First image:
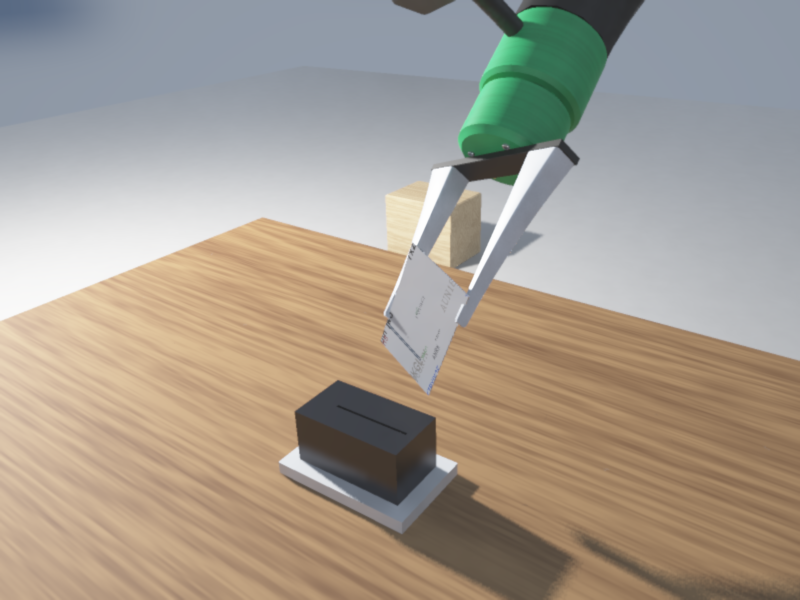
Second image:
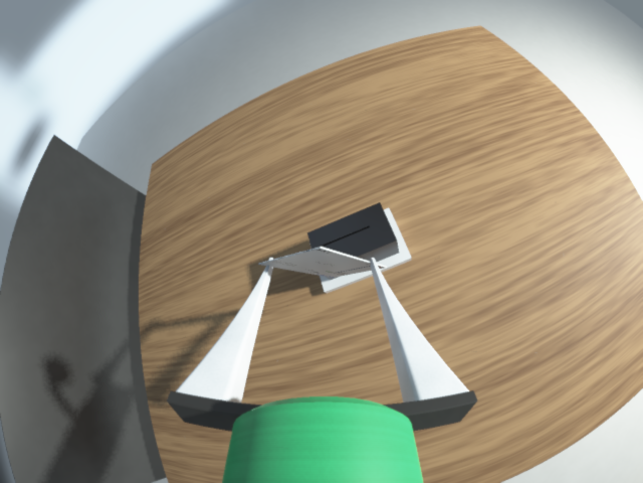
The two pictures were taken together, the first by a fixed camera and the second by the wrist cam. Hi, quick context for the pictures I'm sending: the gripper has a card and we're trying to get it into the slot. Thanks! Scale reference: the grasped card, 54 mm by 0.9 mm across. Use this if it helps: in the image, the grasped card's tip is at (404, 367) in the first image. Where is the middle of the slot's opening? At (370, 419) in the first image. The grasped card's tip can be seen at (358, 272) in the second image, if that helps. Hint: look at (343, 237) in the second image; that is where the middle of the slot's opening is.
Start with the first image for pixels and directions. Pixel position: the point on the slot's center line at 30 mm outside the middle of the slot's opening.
(368, 379)

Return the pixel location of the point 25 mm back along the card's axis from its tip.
(413, 340)

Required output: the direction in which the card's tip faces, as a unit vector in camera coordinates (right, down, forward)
[-0.24, 0.75, 0.61]

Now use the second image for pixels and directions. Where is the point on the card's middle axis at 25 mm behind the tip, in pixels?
(342, 268)

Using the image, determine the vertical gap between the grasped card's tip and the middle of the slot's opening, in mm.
14.4

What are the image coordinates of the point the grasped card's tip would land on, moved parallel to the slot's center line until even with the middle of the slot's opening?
(361, 276)

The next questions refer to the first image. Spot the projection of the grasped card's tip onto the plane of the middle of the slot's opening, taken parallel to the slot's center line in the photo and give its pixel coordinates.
(404, 385)

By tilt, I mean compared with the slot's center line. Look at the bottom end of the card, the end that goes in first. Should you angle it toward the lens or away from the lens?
toward

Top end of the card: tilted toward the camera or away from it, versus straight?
Toward

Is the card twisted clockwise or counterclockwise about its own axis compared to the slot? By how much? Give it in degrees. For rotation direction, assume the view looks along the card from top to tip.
16 degrees clockwise

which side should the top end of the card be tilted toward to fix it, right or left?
left

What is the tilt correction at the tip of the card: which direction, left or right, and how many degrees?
Right, 15°

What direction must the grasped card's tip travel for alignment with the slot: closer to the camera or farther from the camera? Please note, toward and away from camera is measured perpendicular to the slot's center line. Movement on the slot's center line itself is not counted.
closer

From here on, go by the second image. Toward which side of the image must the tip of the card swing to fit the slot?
Left

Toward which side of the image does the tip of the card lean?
Right

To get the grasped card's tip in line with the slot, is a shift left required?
yes
